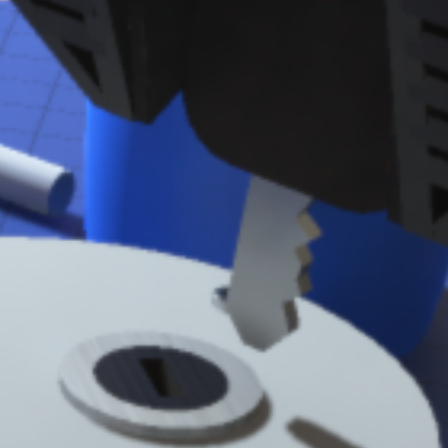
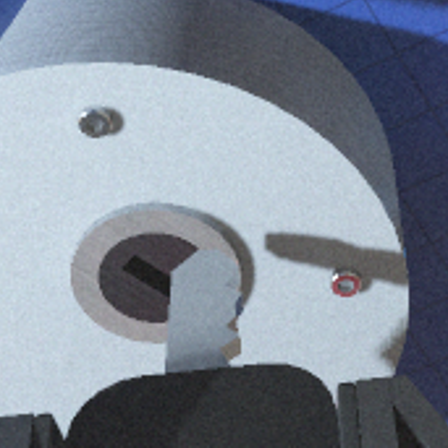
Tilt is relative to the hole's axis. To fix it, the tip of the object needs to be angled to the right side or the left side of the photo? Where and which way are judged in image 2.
It needs to be angled to the right side.

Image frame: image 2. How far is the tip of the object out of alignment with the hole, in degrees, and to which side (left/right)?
3 degrees, left

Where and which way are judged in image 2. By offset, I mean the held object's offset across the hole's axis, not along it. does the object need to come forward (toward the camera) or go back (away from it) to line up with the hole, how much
back, 8 mm

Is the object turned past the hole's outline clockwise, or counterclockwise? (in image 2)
counterclockwise

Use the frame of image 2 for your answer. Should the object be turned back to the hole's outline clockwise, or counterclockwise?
clockwise

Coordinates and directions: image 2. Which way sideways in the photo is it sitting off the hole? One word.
right

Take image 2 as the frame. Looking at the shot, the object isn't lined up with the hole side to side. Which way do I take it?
Left
